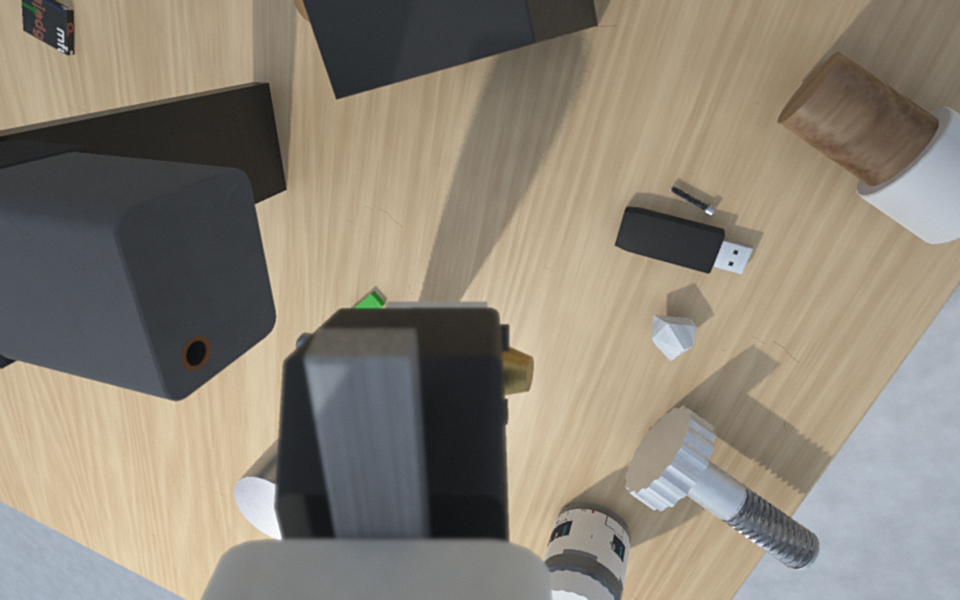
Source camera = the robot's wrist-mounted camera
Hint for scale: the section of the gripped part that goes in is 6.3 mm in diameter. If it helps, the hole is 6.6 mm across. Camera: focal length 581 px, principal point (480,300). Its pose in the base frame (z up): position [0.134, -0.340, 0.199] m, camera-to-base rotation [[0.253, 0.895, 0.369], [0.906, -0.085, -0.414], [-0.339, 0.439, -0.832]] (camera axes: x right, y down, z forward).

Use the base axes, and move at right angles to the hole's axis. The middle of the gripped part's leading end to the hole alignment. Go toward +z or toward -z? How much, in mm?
11.4 mm +z
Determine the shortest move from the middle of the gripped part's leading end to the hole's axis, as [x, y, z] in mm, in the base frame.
[0.5, -0.1, 11.4]
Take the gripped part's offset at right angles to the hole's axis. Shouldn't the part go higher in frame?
No
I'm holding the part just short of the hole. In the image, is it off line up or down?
up
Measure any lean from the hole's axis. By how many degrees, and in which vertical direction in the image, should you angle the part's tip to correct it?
4° up
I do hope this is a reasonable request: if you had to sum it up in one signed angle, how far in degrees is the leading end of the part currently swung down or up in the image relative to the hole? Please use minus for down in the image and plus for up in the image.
-4°
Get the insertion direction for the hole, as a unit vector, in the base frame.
[-0.26, -0.97, 0.00]
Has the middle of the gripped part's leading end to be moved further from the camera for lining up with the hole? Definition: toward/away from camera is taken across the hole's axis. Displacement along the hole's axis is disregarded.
No
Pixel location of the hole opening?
(196,353)
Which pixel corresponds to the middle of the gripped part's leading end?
(300,344)
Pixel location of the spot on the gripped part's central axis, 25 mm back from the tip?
(390,355)
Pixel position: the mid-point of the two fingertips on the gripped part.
(439,353)
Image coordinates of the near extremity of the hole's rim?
(186,351)
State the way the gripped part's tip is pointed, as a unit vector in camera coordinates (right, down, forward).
[-0.96, -0.09, 0.28]
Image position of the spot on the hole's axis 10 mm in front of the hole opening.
(228,360)
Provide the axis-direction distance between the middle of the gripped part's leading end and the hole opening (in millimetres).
22.8
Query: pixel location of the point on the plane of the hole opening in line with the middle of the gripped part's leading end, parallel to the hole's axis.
(227,329)
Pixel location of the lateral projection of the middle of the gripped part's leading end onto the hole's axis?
(272,370)
